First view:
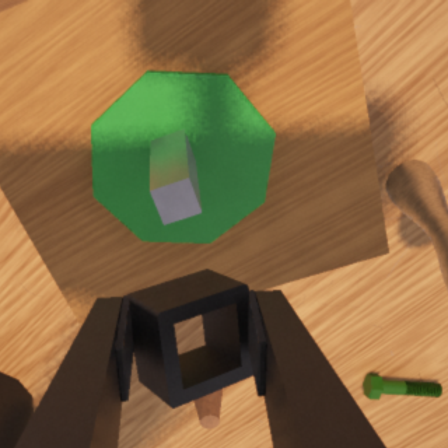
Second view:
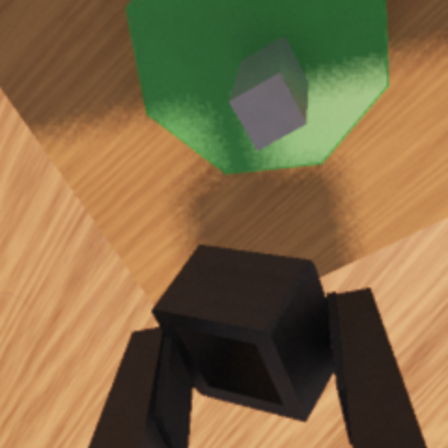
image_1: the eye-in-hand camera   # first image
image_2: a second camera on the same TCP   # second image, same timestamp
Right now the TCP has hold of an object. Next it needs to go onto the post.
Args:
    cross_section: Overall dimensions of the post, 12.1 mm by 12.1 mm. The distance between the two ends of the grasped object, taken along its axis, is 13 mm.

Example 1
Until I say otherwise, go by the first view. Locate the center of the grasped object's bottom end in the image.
x=174, y=325
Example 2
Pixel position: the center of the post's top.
x=176, y=202
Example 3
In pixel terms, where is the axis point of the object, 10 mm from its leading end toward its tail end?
x=200, y=340
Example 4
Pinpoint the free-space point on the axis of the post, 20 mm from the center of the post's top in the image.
x=178, y=237
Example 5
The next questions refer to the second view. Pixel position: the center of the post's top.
x=268, y=113
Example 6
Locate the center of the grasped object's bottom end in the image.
x=273, y=298
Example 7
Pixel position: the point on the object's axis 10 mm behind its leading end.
x=240, y=349
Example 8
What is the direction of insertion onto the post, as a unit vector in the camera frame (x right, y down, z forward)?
[0.08, -0.54, 0.84]
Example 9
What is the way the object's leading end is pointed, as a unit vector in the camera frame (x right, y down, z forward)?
[0.47, -0.75, 0.46]
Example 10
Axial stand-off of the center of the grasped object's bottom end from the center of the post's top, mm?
67.4 mm
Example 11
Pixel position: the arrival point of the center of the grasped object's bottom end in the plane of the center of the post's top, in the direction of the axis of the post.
x=285, y=149
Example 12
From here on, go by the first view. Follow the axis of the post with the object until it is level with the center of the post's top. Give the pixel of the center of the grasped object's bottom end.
x=168, y=176
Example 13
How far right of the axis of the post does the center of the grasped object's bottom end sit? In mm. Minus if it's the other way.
-2.0
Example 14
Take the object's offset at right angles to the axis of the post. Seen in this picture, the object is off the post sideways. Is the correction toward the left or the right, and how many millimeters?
Toward the right, 2.0 mm
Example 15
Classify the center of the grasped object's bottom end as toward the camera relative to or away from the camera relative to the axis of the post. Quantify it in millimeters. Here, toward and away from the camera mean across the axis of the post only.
Toward, 8.4 mm
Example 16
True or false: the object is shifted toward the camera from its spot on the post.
True
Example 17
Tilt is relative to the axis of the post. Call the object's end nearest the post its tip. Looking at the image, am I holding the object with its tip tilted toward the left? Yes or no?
Yes
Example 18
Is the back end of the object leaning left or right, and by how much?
Right, 29°
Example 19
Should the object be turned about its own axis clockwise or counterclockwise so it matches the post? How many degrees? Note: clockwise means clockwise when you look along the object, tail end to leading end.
Counterclockwise, 17 degrees
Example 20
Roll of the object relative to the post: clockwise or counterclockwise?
Clockwise
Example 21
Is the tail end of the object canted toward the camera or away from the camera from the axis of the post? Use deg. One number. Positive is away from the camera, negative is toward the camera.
-18
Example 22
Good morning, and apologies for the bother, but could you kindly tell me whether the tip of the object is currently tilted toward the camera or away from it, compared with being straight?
Away
